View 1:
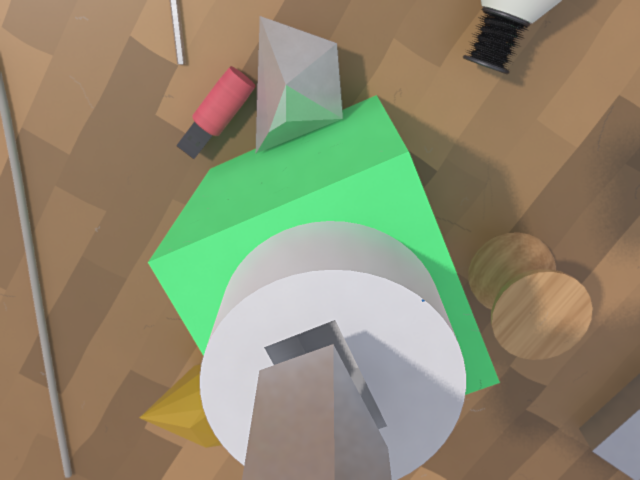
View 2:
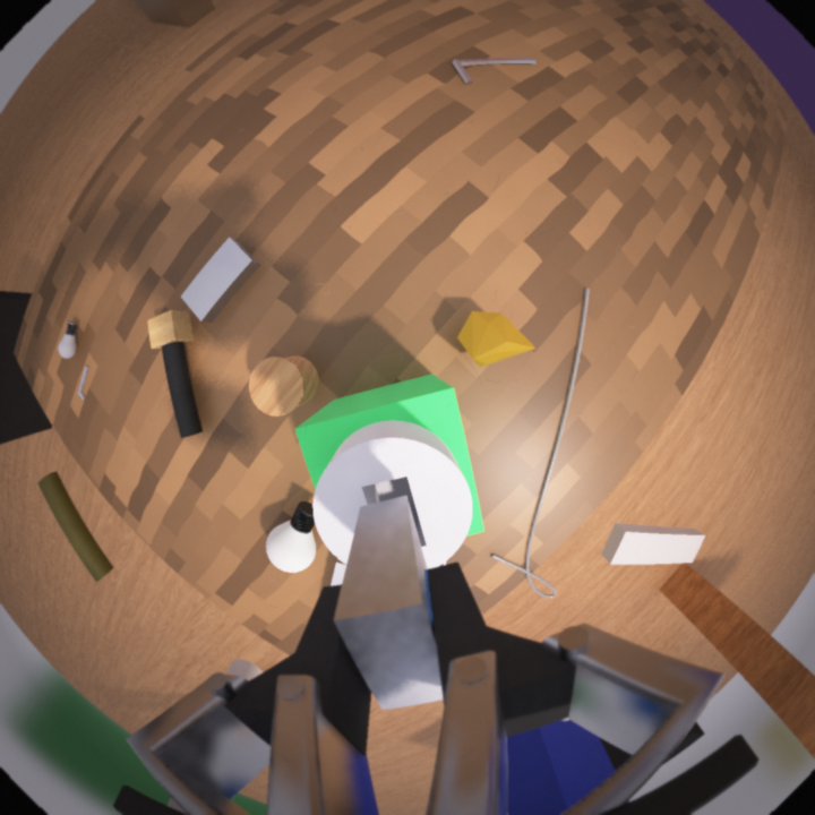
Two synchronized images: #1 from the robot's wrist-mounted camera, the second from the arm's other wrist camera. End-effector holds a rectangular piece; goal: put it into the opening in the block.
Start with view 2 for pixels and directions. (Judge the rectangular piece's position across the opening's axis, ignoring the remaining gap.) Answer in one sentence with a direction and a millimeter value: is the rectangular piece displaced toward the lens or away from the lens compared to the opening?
It is displaced 2.3 mm away from the lens.
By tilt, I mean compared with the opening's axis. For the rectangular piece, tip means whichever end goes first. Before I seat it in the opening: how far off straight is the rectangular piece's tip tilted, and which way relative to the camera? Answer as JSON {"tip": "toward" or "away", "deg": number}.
{"tip": "away", "deg": 5}
